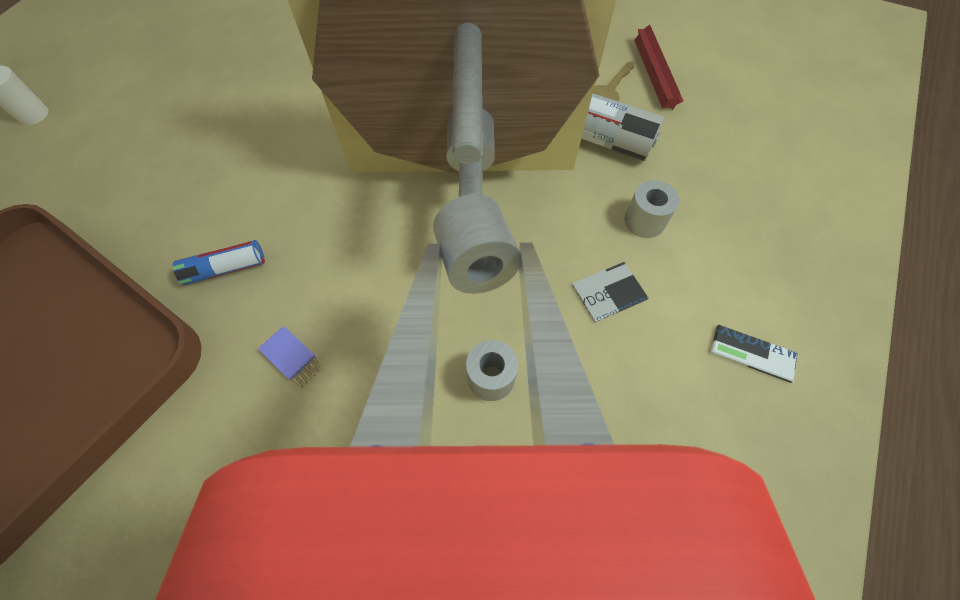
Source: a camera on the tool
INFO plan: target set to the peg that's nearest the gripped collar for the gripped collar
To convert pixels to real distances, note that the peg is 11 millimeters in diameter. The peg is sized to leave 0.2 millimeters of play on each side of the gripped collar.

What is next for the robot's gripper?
Tilt the gripped collar's rear end 15 degrees left and 11 degrees farther from the camera, pivoting on its leading end. Move the gripped collar 1.4 mm closer to the camera. Then guide it straight on.

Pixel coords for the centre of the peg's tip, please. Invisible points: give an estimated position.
(467, 154)

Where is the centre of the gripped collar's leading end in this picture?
(467, 221)

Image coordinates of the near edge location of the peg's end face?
(467, 145)

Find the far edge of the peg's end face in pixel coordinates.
(467, 164)

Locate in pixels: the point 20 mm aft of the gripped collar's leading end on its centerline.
(484, 266)

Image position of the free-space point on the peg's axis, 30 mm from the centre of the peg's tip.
(467, 226)

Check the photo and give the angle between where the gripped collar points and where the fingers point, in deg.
18 degrees

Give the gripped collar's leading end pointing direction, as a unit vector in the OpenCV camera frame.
[-0.27, -0.78, 0.56]

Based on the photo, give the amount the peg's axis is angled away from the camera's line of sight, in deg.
47 degrees

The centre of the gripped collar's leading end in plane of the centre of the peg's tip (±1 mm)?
no

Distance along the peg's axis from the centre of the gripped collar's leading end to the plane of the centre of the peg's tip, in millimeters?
27.3 mm

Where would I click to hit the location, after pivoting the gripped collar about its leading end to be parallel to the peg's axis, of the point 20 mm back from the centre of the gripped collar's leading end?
(466, 275)

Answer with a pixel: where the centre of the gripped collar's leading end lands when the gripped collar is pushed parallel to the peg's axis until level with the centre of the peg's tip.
(467, 157)

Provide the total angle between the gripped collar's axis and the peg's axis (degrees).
19 degrees
